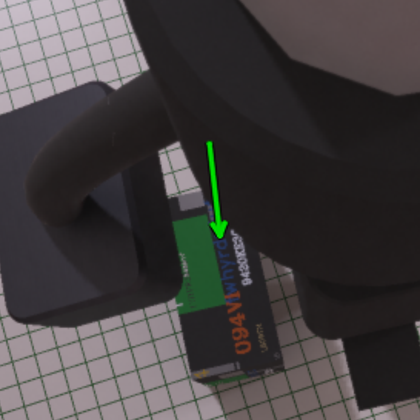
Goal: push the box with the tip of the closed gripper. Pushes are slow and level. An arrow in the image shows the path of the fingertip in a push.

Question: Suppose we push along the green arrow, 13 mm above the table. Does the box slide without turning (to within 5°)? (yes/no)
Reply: yes
